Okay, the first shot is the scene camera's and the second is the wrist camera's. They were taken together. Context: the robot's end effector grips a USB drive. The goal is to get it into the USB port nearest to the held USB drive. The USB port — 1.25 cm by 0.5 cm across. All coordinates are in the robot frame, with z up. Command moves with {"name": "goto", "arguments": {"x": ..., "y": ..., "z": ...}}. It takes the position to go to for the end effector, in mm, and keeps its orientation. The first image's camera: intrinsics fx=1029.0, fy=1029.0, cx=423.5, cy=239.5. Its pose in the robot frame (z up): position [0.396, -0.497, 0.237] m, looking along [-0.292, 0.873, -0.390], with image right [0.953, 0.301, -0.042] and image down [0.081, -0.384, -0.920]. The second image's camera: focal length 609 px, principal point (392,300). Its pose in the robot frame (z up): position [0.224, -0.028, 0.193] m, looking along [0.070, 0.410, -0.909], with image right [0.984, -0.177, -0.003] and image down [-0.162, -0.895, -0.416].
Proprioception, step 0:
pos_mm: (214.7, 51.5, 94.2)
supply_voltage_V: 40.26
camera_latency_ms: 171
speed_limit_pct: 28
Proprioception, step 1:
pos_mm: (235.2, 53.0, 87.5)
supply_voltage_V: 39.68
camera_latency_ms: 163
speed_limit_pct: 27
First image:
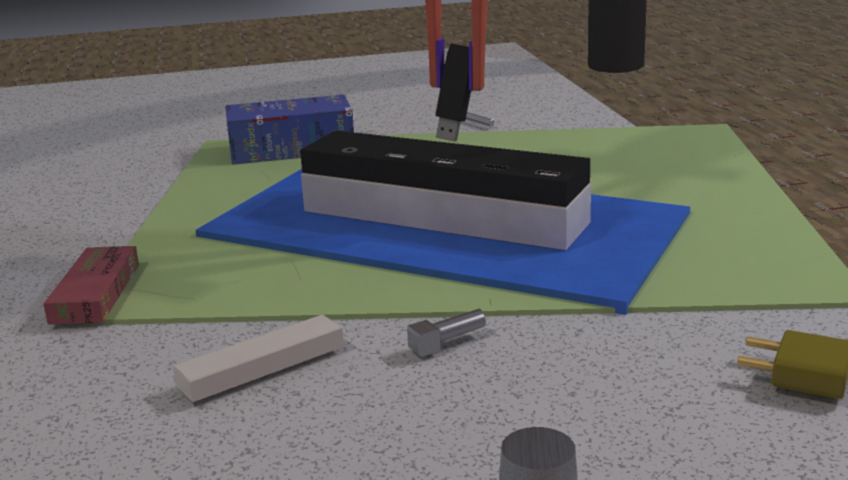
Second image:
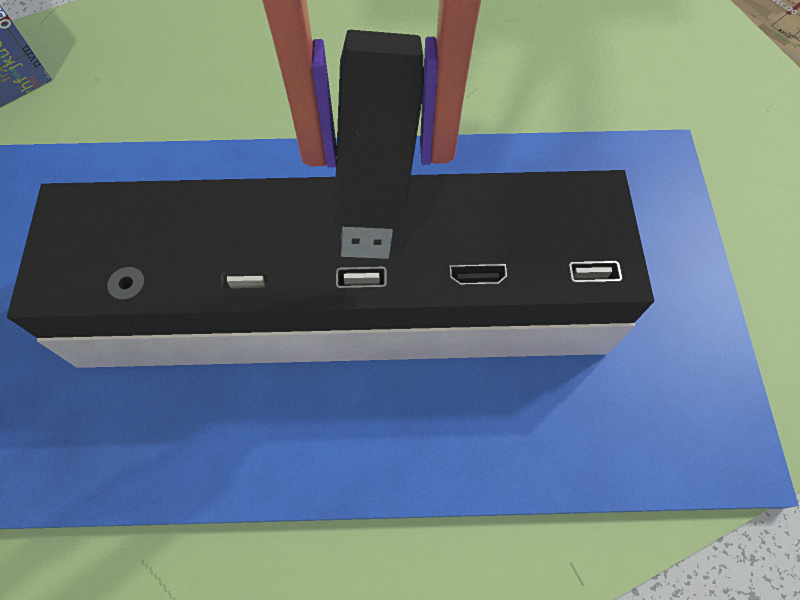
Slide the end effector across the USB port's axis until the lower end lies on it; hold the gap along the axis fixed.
{"name": "goto", "arguments": {"x": 233.6, "y": 52.9, "z": 87.5}}
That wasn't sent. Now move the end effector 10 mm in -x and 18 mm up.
{"name": "goto", "arguments": {"x": 225.2, "y": 53.0, "z": 105.5}}
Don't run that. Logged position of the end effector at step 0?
(214.7, 51.5, 94.2)
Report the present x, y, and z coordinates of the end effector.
(235.2, 53.0, 87.5)
